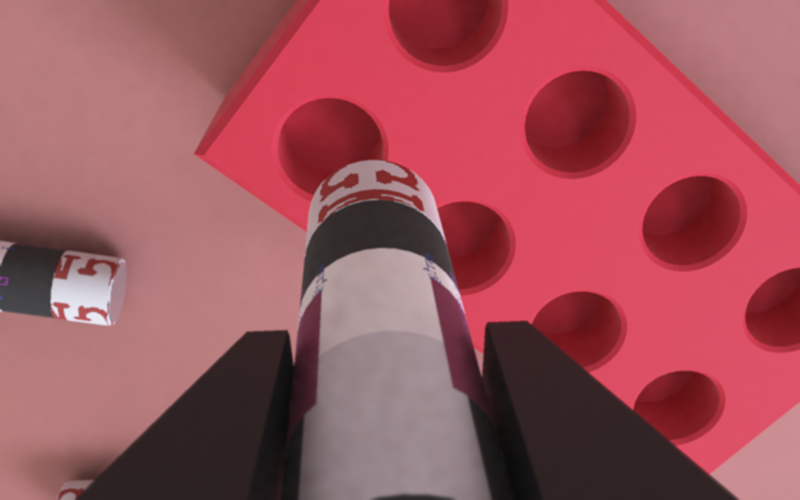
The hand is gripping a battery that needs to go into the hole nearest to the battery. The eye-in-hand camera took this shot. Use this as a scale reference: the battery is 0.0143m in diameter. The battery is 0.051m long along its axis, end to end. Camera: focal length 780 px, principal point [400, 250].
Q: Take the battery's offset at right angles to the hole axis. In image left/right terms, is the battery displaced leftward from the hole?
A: No
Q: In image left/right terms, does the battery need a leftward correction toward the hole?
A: Yes
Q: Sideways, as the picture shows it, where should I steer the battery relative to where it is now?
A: Further left
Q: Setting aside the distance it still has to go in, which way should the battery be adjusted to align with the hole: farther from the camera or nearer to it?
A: Farther
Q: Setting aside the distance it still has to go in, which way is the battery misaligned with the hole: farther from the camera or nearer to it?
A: Nearer
